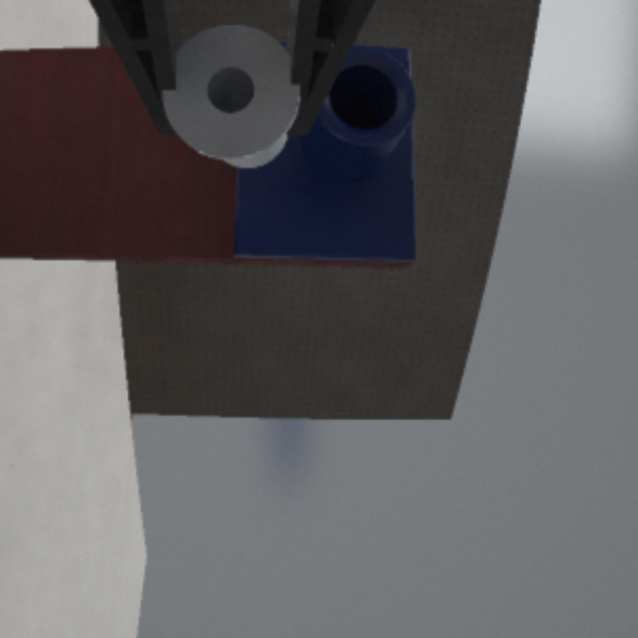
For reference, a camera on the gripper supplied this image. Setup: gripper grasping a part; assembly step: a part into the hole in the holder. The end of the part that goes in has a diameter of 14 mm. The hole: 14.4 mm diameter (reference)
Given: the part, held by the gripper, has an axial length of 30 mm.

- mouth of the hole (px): (364, 94)
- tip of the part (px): (247, 128)
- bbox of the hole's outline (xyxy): [329, 62, 399, 127]
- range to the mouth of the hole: 15.7 cm
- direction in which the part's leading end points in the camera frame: [0.10, -0.03, 0.99]
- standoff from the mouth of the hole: 17 mm
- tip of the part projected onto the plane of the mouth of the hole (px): (247, 156)
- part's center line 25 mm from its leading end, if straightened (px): (248, 72)
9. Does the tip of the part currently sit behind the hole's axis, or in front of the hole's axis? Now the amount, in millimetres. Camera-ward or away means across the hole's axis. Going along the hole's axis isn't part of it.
in front, 19 mm
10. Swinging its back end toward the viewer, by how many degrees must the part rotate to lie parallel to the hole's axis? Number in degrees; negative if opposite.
-9
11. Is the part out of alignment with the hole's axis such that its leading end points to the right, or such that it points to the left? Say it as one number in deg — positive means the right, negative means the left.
3
